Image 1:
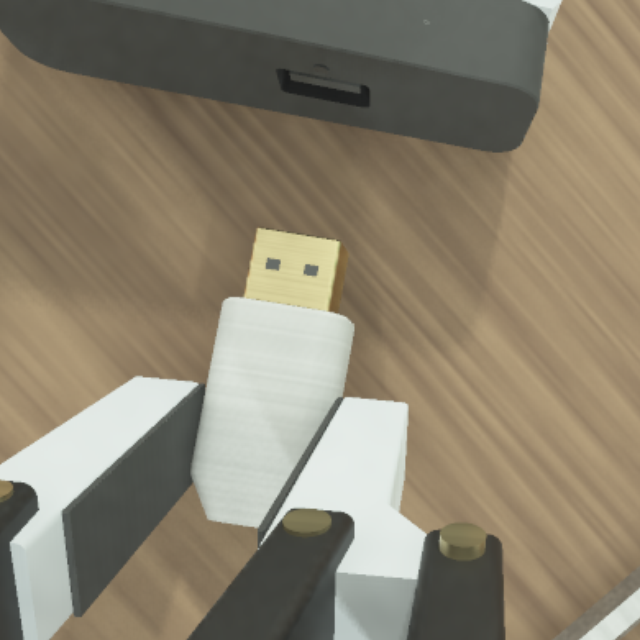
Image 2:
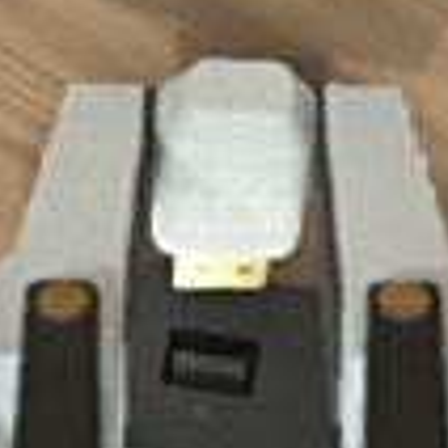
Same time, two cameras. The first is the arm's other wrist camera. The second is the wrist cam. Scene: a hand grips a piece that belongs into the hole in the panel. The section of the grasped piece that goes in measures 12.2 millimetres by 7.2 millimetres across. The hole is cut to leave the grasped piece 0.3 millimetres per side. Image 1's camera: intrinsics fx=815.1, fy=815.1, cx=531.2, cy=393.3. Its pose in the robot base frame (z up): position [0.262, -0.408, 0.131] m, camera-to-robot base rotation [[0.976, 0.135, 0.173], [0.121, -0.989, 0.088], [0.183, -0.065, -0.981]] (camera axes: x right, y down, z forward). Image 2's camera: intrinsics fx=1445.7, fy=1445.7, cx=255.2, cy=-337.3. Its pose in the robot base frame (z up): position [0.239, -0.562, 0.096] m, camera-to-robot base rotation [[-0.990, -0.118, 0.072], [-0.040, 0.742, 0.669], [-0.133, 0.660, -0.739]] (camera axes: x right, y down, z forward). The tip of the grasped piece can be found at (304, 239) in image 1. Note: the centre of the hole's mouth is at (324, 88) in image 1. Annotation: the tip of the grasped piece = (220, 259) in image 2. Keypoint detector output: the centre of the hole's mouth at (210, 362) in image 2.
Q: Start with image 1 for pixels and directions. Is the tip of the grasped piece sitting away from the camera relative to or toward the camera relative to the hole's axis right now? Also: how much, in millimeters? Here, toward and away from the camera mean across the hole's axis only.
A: 4.5 mm away

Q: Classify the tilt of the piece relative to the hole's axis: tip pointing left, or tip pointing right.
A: Right

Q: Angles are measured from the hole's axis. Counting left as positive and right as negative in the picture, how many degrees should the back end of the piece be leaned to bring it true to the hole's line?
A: -2°

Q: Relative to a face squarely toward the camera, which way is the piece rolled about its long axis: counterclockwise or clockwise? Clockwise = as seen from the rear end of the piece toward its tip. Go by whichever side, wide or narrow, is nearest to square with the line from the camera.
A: Counterclockwise

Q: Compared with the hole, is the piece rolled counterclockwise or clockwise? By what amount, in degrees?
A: 8° counterclockwise
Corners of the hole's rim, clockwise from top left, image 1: (274, 67), (369, 85), (370, 108), (281, 91)
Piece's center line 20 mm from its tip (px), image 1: (279, 374)
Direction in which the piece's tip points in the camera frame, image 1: [0.15, -0.98, 0.09]
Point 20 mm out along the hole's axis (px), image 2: (213, 296)
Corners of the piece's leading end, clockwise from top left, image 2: (174, 230), (267, 233), (267, 288), (172, 285)
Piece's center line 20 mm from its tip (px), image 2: (229, 182)
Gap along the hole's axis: 21.1 mm
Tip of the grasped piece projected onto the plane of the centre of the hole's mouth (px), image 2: (216, 329)
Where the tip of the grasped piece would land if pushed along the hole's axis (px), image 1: (325, 101)

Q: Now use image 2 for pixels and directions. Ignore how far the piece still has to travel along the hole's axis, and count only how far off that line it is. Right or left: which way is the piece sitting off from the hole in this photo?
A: right

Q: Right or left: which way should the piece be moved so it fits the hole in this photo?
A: left
